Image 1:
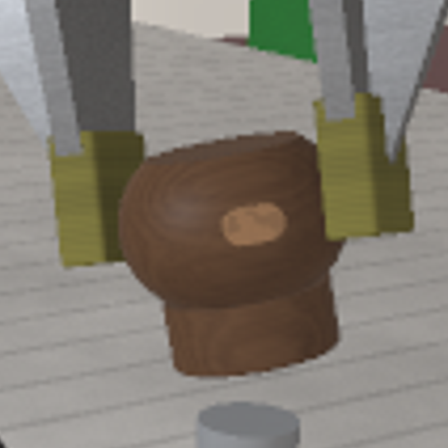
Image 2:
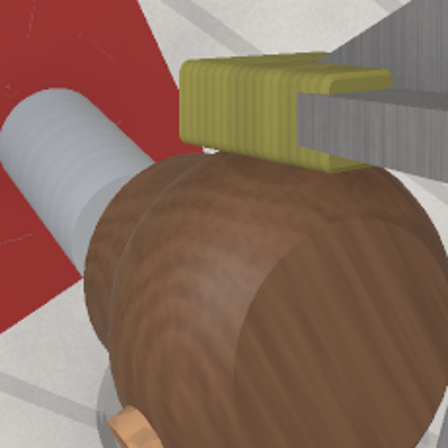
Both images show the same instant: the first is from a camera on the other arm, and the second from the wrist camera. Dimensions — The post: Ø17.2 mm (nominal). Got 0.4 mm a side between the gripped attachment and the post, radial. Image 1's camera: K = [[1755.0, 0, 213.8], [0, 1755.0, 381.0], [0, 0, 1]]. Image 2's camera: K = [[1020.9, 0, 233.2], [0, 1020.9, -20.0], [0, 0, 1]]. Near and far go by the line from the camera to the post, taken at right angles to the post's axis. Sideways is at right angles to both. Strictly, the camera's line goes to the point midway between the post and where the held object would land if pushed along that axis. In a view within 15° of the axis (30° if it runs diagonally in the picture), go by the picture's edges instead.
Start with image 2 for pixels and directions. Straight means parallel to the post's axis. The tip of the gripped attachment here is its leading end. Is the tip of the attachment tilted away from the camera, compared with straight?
Yes
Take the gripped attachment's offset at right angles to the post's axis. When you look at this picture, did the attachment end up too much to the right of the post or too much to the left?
right
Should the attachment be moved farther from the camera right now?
No
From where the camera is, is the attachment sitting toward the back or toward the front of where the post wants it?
back
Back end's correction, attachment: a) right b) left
b
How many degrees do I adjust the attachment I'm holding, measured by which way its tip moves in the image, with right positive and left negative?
9°
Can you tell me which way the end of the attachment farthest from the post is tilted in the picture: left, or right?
Right
